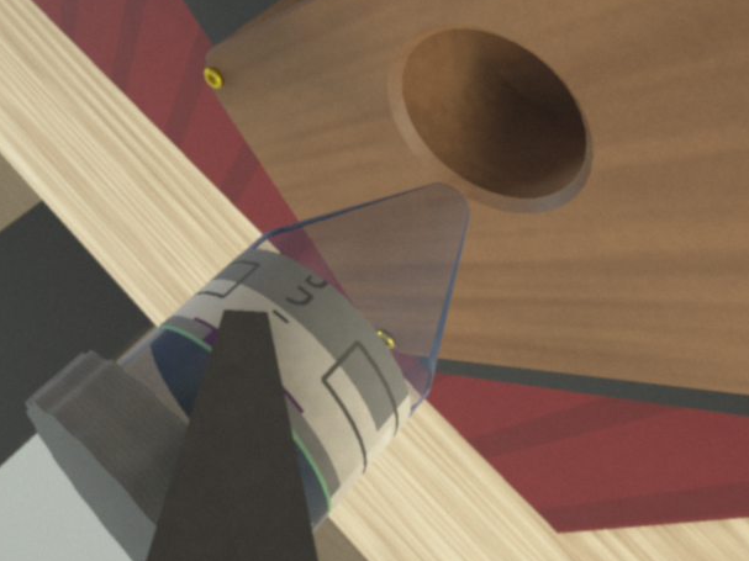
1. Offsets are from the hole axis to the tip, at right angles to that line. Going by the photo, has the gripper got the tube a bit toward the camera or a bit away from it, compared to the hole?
A bit toward the camera, 1 mm.

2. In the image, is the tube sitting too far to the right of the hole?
Yes

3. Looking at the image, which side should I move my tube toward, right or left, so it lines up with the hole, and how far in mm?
Left, 4 mm
